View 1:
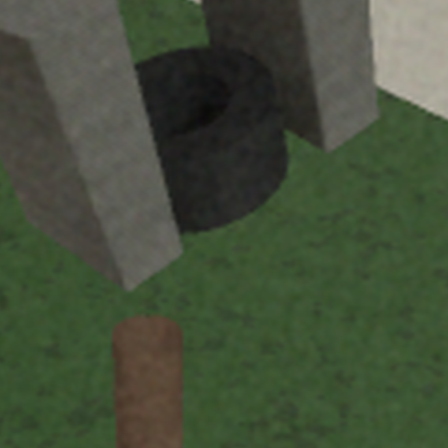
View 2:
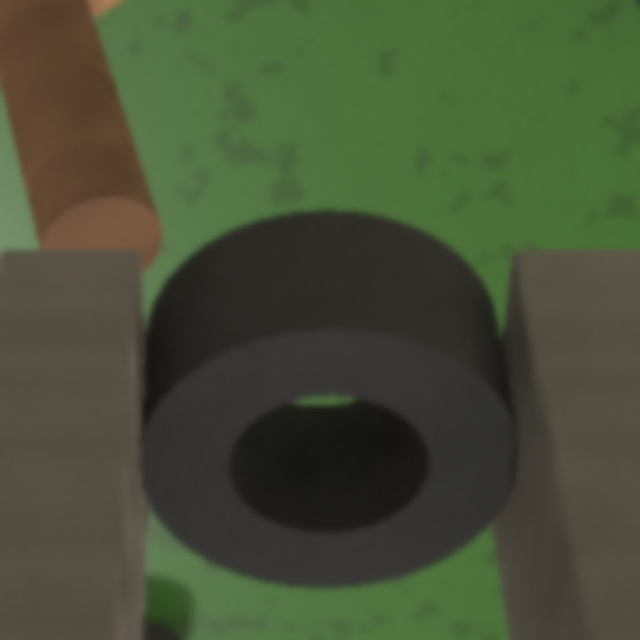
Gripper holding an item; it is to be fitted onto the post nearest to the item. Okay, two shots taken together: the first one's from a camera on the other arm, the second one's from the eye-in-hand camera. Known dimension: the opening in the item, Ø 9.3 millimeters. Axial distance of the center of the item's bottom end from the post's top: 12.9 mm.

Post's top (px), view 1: (147, 334)
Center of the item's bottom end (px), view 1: (198, 175)
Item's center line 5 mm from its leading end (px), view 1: (188, 133)
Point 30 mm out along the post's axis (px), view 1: (141, 47)
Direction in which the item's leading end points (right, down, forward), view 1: [0.21, 0.64, 0.74]
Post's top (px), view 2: (102, 244)
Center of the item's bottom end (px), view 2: (321, 339)
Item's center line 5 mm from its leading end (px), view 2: (325, 413)
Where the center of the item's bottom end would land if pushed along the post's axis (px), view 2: (256, 178)
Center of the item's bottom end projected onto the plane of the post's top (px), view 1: (198, 289)
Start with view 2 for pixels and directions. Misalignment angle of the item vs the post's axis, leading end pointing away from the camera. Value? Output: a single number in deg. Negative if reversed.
+4
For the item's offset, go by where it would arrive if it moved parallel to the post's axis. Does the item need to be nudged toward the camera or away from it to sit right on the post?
Away from it
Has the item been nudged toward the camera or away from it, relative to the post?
Toward it
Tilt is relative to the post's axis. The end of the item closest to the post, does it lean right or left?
It leans right.
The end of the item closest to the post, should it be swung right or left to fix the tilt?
It should be swung left.
